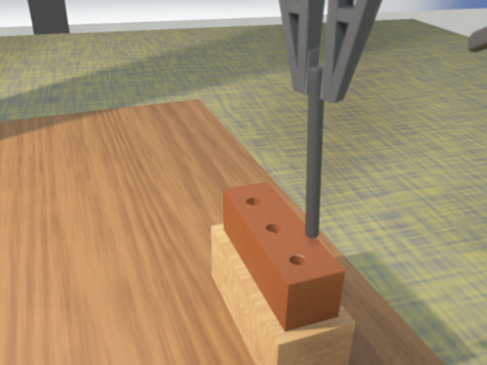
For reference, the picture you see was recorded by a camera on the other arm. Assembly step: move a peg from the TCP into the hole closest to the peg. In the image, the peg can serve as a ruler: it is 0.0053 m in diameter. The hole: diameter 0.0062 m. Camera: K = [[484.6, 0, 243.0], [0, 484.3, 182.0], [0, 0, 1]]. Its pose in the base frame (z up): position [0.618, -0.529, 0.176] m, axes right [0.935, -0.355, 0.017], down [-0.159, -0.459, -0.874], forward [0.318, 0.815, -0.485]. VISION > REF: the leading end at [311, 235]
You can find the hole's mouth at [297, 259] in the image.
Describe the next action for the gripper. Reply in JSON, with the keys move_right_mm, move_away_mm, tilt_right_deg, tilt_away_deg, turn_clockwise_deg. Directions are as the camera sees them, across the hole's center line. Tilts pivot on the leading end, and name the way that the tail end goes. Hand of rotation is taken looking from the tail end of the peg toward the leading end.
{"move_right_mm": -4.7, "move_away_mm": 2.2, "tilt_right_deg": 3, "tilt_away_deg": -1, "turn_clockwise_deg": 0}
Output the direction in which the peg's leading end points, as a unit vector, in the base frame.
[0.04, -0.04, -1.00]
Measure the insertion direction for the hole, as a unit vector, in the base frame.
[0.00, 0.00, -1.00]
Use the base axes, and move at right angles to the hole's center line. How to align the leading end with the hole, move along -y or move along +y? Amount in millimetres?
+y, 4 mm
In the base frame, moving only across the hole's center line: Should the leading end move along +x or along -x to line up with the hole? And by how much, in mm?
-x, 3 mm
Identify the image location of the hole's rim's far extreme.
[297, 255]
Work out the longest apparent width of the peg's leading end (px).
10 px
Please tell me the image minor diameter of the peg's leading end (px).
6 px
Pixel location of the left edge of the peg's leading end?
[306, 235]
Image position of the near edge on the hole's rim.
[296, 264]
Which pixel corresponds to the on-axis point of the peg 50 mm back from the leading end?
[315, 108]
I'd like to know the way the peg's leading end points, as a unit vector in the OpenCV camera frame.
[0.04, 0.89, 0.46]
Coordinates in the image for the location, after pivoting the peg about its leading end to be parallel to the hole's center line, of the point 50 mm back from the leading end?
[325, 109]
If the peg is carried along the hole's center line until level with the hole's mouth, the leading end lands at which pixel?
[308, 264]
